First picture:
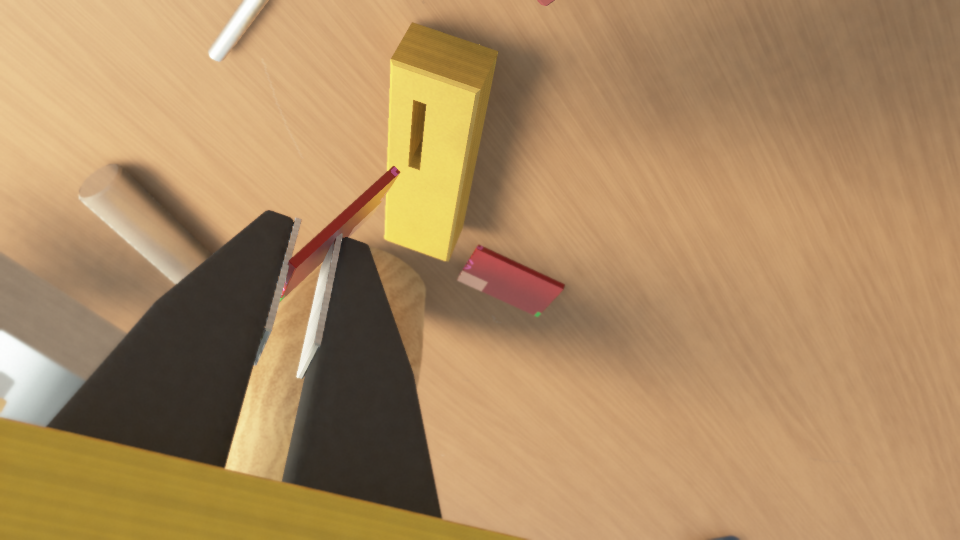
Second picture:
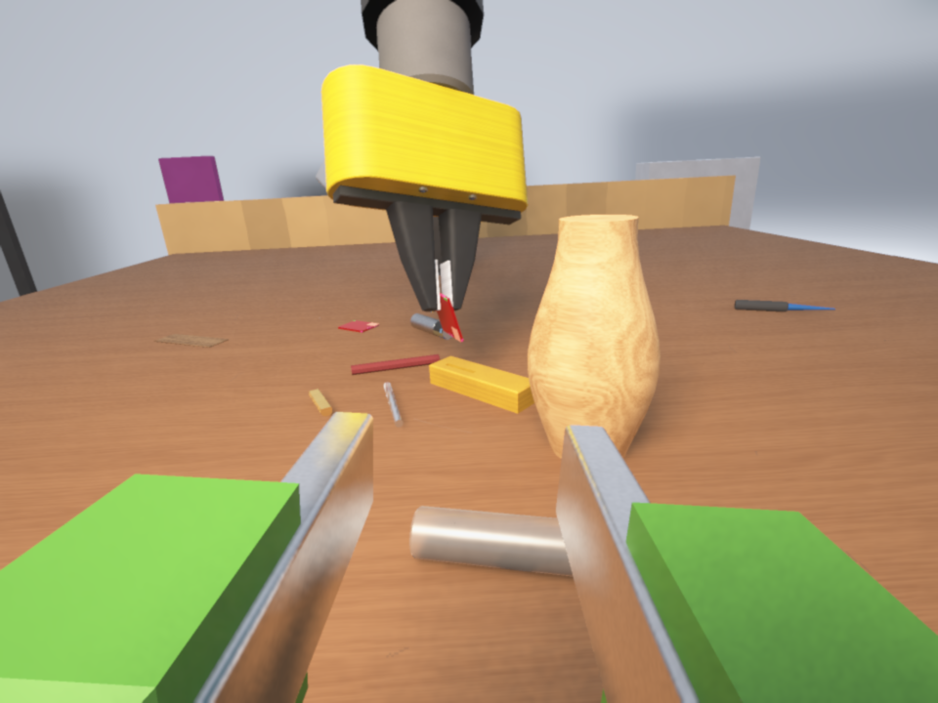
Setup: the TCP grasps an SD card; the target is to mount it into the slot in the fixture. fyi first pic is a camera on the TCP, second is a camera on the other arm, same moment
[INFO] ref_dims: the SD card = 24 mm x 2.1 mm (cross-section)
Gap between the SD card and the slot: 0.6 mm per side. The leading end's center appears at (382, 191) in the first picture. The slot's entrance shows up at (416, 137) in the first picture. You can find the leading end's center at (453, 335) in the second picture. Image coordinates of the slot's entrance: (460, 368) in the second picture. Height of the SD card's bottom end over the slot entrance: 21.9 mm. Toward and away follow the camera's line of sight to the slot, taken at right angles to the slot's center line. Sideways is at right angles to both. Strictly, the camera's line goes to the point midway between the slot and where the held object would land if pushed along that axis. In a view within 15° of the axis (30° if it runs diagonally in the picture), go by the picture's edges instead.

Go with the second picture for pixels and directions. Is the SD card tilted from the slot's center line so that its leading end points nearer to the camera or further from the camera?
Further
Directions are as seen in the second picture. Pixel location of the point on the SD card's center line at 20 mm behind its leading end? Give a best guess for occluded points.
(444, 309)
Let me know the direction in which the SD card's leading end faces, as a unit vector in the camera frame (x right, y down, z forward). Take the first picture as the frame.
[0.58, -0.65, 0.49]
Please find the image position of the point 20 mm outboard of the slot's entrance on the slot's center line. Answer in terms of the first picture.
(386, 197)
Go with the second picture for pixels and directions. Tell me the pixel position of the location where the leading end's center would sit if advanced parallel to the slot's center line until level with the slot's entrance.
(455, 366)
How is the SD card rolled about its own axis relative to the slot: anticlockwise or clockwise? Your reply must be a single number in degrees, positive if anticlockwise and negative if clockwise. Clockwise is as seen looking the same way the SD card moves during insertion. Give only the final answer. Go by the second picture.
-18
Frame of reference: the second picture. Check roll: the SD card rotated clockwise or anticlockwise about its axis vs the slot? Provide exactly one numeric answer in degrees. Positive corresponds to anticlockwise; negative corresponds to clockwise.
-18
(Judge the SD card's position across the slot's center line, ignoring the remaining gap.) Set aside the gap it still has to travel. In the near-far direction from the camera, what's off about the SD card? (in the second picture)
It's too far from the camera.
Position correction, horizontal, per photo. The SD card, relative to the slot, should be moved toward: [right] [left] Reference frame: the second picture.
Right
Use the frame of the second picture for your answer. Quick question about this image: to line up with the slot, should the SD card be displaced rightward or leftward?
It should be displaced rightward.
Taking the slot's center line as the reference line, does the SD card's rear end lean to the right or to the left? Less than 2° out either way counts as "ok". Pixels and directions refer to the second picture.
Left
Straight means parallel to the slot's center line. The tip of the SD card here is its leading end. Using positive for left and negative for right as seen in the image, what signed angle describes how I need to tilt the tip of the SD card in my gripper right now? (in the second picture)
13°
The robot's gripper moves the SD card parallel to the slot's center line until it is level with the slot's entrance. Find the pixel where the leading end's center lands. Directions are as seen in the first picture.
(417, 124)
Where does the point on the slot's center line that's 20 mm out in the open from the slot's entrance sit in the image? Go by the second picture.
(458, 339)
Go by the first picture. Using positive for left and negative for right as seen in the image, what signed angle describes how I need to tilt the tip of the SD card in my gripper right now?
17°
